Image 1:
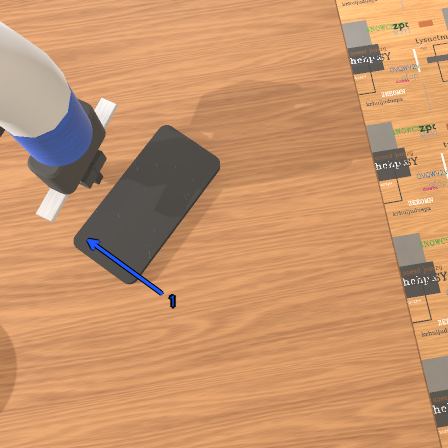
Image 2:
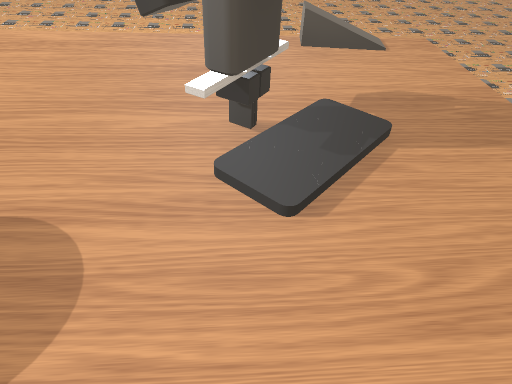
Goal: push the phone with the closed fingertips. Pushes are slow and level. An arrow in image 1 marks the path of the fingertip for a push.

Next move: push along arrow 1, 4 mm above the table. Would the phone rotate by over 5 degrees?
Yes.
